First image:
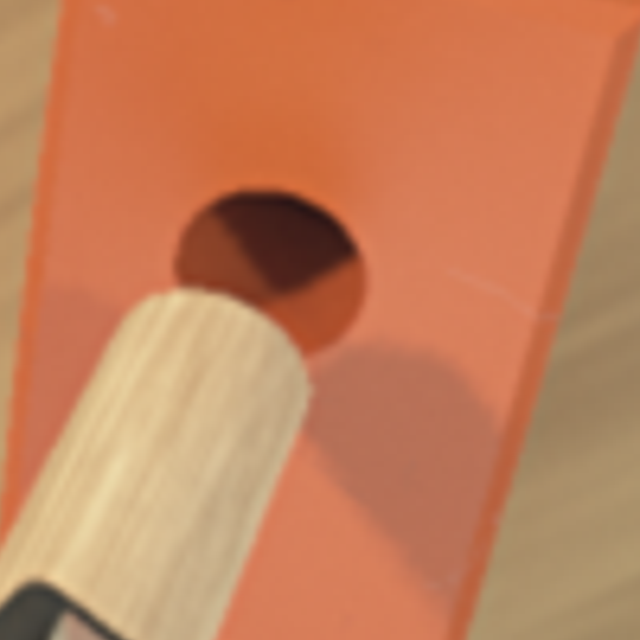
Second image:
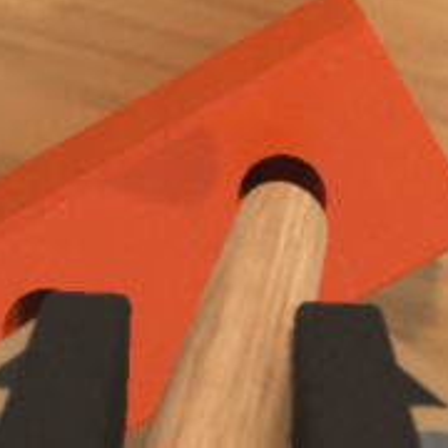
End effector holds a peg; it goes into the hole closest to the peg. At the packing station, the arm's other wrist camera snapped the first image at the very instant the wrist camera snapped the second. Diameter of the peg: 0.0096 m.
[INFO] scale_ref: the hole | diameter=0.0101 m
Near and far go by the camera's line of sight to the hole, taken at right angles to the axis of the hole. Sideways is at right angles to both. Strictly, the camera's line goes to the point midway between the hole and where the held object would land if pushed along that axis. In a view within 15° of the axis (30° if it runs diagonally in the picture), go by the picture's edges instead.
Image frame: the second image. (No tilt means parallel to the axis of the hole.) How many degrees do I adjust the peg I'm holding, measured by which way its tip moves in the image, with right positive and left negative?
-10°

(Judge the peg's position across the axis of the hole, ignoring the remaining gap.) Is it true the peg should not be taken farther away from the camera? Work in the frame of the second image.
No

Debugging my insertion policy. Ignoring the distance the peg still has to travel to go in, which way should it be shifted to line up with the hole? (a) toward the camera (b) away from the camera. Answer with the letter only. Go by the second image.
b
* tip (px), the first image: (210, 373)
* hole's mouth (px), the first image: (270, 276)
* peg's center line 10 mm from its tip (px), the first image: (142, 520)
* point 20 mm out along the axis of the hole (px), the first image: (189, 508)
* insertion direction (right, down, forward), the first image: [0.03, -0.51, 0.86]
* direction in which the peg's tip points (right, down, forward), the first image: [0.15, -0.61, 0.78]
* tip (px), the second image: (281, 229)
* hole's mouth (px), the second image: (282, 199)
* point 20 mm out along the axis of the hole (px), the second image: (293, 289)
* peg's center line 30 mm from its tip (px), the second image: (227, 412)
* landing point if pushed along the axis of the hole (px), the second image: (276, 190)
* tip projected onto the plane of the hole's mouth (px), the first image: (248, 271)

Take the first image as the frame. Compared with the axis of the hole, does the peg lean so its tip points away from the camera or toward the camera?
toward

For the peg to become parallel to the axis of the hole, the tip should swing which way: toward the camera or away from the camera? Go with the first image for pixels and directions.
away
